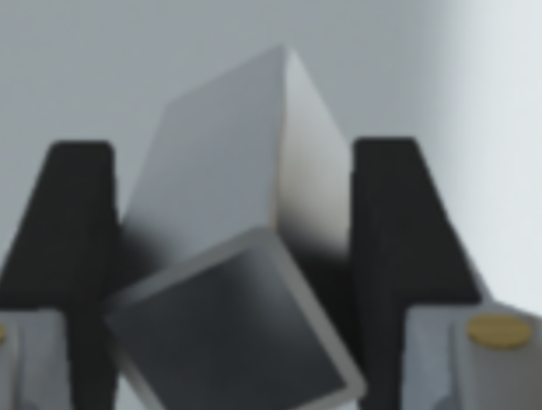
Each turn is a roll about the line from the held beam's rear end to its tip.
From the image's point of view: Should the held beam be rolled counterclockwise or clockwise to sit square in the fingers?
Clockwise

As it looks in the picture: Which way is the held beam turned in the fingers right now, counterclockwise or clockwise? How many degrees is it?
Counterclockwise, 29°
